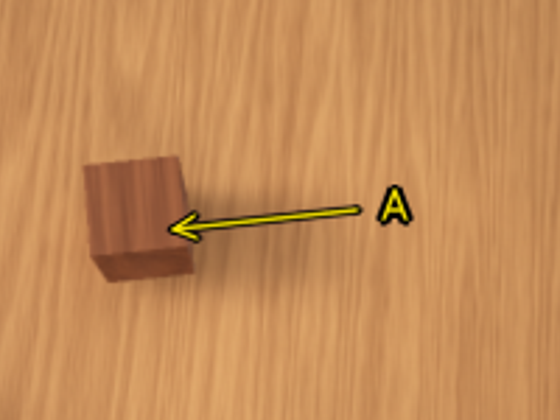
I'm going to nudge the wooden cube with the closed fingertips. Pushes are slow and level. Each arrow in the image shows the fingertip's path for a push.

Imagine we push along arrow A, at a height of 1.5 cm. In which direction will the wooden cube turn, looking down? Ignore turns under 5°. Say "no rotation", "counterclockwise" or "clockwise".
clockwise
